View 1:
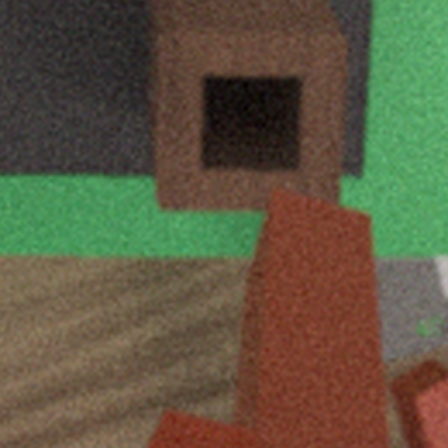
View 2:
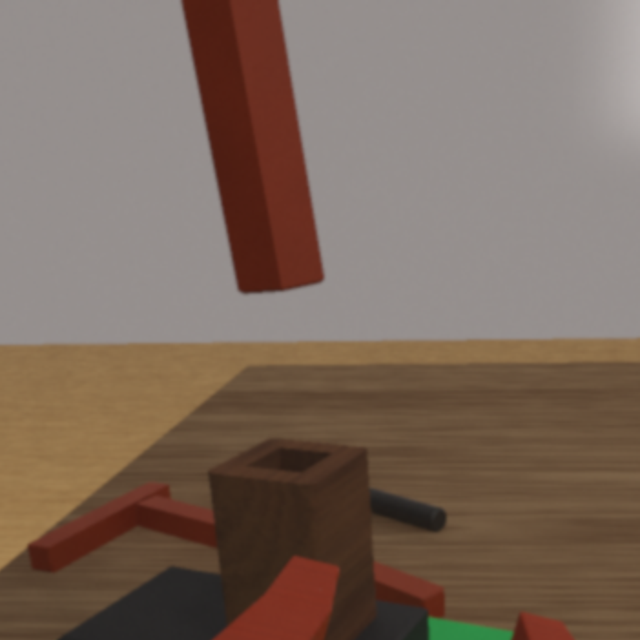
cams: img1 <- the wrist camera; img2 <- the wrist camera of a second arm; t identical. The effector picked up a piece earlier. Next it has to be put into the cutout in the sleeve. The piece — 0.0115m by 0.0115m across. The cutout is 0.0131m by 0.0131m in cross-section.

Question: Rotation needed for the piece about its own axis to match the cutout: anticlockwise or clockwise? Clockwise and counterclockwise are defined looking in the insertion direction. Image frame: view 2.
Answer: Anticlockwise
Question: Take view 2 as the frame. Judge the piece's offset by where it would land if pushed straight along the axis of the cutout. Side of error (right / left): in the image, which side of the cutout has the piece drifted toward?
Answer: Right
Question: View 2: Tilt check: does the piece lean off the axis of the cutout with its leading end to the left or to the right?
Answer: Right
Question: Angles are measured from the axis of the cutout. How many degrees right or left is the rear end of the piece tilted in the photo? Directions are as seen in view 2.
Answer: 5° left.
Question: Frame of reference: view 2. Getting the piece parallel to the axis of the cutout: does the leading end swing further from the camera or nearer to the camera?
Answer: Further
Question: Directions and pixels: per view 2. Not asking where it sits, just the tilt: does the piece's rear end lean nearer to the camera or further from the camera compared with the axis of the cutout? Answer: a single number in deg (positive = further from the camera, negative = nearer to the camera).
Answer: +3
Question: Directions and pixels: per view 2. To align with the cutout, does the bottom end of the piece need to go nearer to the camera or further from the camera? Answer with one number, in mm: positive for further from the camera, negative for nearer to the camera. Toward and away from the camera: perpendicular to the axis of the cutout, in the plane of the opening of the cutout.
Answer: +5
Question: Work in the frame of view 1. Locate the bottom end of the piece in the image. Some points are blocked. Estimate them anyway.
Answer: (308,244)
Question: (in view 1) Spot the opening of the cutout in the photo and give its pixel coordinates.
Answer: (251,123)
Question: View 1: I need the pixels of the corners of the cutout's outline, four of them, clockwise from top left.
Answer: (202,74), (303,76), (298,171), (199,171)
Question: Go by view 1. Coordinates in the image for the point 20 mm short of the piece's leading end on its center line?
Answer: (307,312)
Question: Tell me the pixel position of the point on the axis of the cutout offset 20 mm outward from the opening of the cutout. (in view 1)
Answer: (264,172)
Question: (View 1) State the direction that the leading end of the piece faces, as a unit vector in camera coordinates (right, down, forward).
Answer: [-0.02, -0.36, 0.93]
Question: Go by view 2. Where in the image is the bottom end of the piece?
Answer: (282,288)
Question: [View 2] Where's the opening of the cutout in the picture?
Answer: (290,459)
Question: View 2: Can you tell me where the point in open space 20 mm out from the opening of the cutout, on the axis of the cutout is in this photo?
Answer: (281,363)
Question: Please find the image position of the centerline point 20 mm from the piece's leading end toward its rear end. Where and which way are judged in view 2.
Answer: (262,176)
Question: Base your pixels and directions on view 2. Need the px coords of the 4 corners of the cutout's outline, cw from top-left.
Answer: (245,466), (279,447), (333,453), (301,472)
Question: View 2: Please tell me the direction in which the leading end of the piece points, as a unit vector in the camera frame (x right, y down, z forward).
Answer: [0.13, 0.94, 0.31]
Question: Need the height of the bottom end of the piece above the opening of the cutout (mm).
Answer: 35 mm
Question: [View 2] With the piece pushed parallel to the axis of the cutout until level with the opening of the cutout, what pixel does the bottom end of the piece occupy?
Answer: (297,466)
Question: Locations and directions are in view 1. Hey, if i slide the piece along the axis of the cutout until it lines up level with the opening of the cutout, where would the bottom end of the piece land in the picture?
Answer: (279,149)
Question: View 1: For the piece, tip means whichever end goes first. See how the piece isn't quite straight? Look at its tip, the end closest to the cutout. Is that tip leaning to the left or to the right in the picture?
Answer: Right
